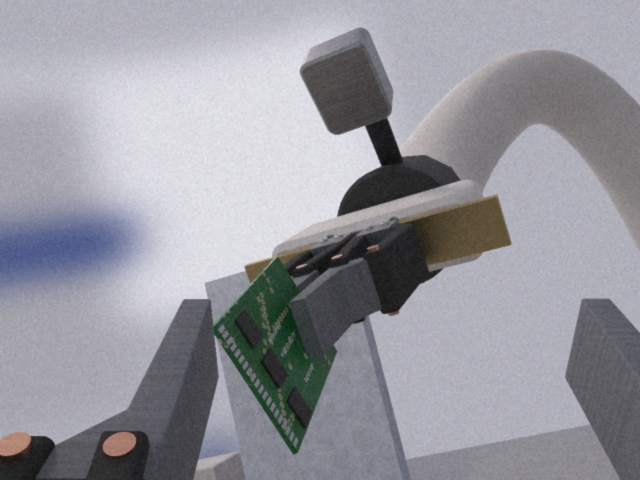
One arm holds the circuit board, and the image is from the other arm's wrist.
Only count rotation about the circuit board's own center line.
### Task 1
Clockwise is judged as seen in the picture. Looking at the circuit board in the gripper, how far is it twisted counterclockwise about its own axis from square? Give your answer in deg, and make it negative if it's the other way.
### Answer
12
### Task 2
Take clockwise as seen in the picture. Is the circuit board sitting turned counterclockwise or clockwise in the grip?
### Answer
counterclockwise
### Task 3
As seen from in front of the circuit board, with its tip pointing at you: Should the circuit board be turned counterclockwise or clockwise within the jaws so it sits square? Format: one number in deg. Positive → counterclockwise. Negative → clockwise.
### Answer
-12
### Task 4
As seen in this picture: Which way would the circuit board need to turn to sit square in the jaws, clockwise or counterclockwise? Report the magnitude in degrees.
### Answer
clockwise, 12 degrees
